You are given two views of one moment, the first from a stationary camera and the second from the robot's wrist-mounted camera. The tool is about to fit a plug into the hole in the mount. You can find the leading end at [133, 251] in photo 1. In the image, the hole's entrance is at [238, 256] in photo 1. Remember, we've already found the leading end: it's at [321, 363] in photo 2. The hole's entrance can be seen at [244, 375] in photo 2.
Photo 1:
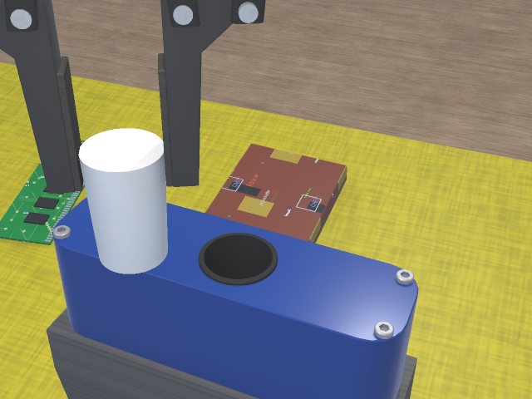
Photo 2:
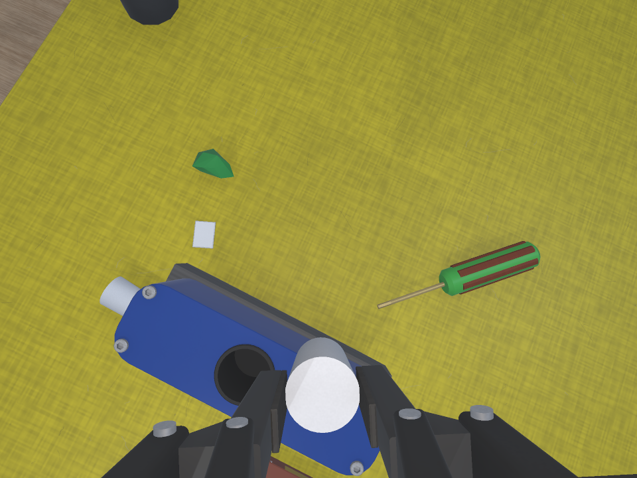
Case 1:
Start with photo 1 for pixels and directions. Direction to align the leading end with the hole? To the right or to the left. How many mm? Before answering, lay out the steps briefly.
Leading end at [133, 251], hole at [238, 256]
Gap along the axis ≈ 9.2 mm
Pushed straight in, it lands at [136, 274]
Its miss has a component of 102.8 px to the left
Scale that way ≈ 3.24 px/mm
Offset = 102.8 / 3.24 = 31.7 mm
So: Right, 31.7 mm

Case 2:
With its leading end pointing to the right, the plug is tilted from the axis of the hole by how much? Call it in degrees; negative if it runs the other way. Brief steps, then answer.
Leading end at [133, 251]
30 mm back along its center line: [123, 166]
If it were straight, that would be at [123, 166]
The difference has a component of 0.0 px to the right
At about 3.73 px/mm, that's 0.0 / 3.73 = 0.0 mm
Its tail end leans asin(0.0 / 30) = 0° that way
So: 0

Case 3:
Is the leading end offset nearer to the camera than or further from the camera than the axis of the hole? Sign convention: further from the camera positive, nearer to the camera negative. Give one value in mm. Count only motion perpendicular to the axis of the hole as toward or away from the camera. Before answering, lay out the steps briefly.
Photo 1: leading end at [133, 251], hole at [238, 256]
Photo 2: leading end at [321, 363], hole at [244, 375]
Let g be the gap along the axis, d the offset away from photo 1's camera, and s the offset to the right in photo 1
s ≈ -31.7 mm
In photo 1 it looks 1.5 mm out along the axis: 0.77 g + 0.64 d + 0.06 s = 1.5
In photo 2 it looks 23.3 mm across the axis (right is positive): 0.55 d - 0.83 s = 23.3
Solving: g = 9.0 mm, d = -5.5 mm
So: -5.5

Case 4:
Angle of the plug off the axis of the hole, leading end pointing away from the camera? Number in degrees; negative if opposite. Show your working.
If it were straight, the plug would be seen about 51° from end-on
It's seen about 51° from end-on
Its tail end leans 51 - 51 = 0°
So: 0
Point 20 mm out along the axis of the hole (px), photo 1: [238, 204]
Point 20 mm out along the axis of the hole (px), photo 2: [234, 391]
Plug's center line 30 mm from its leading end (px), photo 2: [322, 388]
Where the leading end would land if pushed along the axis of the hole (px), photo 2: [320, 357]
